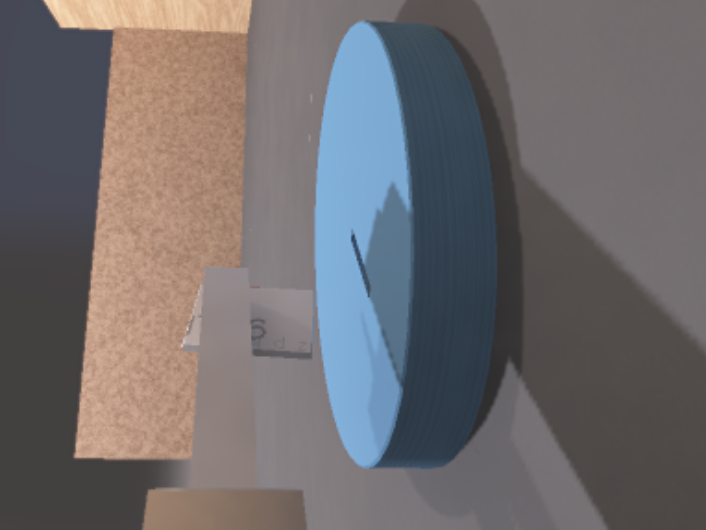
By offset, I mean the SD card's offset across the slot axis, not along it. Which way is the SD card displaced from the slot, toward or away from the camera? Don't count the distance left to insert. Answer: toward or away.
toward
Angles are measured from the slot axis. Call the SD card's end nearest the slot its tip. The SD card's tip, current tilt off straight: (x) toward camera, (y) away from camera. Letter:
x
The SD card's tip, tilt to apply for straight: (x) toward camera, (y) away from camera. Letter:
y
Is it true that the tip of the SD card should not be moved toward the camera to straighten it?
Yes
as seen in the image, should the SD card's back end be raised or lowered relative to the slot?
it should be lowered.
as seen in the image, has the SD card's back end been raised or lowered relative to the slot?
it's been raised.
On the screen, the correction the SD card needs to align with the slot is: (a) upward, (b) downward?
(a) upward
